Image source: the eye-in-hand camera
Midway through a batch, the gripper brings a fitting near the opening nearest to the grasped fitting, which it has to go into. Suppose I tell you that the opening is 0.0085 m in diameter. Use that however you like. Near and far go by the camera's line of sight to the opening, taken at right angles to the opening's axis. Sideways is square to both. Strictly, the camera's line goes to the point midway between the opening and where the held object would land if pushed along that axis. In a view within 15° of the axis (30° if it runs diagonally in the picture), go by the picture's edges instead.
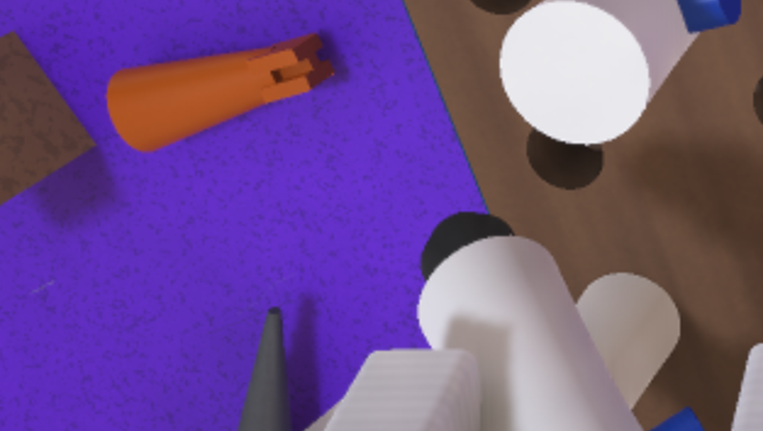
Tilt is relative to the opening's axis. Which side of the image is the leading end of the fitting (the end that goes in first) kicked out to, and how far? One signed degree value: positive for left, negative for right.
33°
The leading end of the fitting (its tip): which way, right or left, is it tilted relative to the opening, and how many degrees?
Left, 33°
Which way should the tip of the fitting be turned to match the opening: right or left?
Right
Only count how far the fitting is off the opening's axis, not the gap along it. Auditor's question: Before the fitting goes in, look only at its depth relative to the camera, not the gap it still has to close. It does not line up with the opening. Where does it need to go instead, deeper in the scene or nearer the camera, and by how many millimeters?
Deeper in the scene, 4 mm
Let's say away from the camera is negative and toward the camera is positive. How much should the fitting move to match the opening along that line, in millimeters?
-4 mm
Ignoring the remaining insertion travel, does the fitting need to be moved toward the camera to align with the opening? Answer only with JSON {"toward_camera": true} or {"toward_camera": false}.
{"toward_camera": false}
